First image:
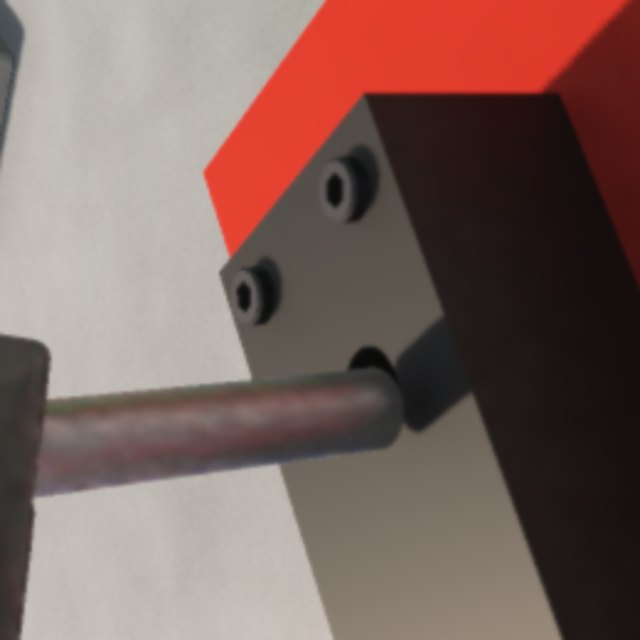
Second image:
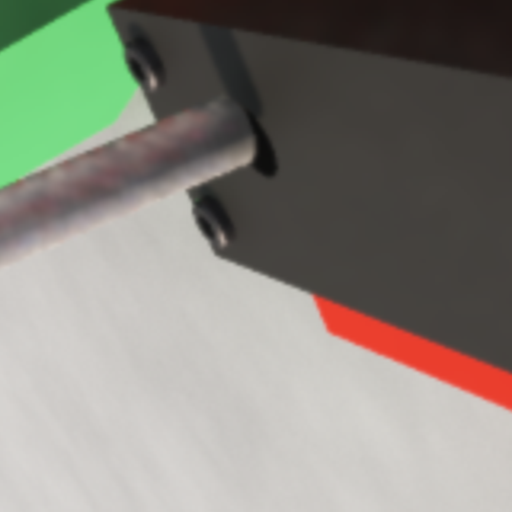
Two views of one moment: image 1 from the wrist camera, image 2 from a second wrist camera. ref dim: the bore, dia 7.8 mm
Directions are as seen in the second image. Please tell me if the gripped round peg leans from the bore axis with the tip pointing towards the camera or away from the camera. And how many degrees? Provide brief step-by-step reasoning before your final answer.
If it were straight, the gripped round peg would be seen about 69° from end-on
It's seen about 63° from end-on
Its tail end leans 69 - 63 = 6° towards the camera, so its tip points away from the camera
Final answer: away, 6°
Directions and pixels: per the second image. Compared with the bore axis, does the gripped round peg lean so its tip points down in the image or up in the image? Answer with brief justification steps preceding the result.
Tip at (233, 128)
20 mm back along its center line: (39, 211)
If it were straight, that would be at (45, 240)
The difference has a component of 27.6 px up in the image
At about 11.65 px/mm, that's 27.6 / 11.65 = 2.4 mm
Its tail end leans asin(2.4 / 20) = 7° that way, so its tip points down in the image
Final answer: down
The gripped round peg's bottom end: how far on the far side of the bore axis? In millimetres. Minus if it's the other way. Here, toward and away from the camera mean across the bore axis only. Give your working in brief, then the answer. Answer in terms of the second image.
The second image: tip at (233, 128), bore at (251, 139)
The first image: tip at (374, 409), bore at (371, 394)
Let g be the gap along the axis, d the offset away from the second image's camera, and s the offset downward in the second image
s ≈ -1.6 mm
In the second image it looks 0.8 mm out along the axis: 0.93 g + 0.36 d = 0.8
In the first image it looks 1.2 mm across the axis (down is positive): -0.73 d + 0.68 s = 1.2
Solving: g = 2.1 mm, d = -3.1 mm
Final answer: -3.1
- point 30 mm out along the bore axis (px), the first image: (23, 429)
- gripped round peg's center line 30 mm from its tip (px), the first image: (46, 447)
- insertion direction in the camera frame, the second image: [0.85, -0.50, 0.20]
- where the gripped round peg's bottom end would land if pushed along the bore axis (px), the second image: (252, 117)
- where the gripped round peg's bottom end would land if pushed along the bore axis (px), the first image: (397, 406)
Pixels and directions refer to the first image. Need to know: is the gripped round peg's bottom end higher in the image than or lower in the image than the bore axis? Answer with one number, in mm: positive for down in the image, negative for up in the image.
1.2
